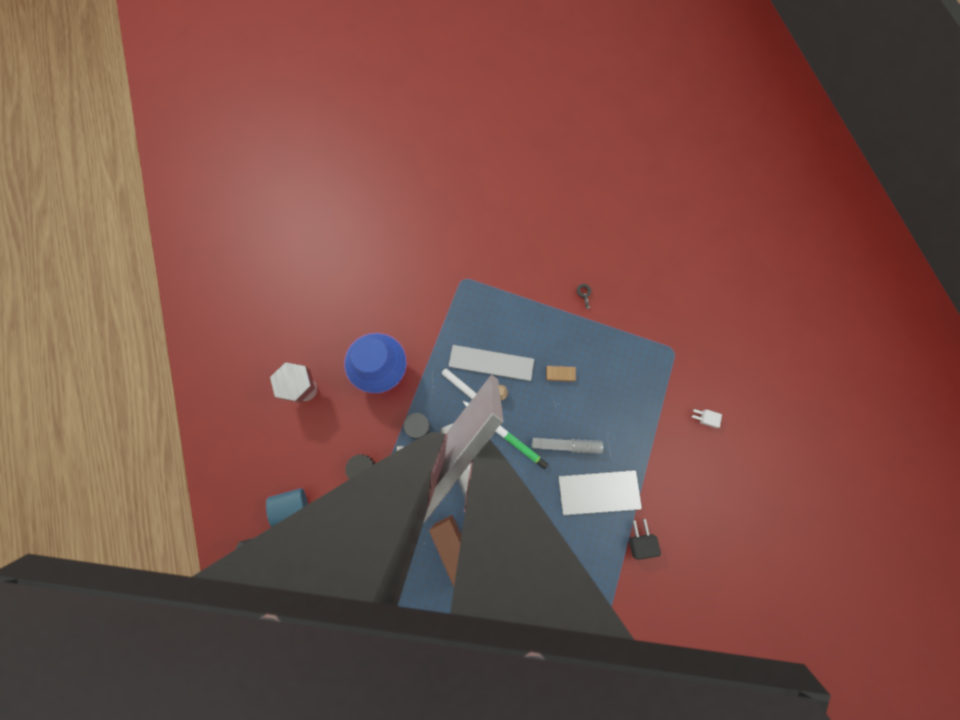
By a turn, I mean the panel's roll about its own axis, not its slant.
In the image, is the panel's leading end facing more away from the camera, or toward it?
away
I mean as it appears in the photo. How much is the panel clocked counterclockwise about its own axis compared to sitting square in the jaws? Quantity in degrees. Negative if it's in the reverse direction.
-30
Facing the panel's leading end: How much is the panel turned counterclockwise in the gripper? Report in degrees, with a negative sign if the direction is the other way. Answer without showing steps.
+30
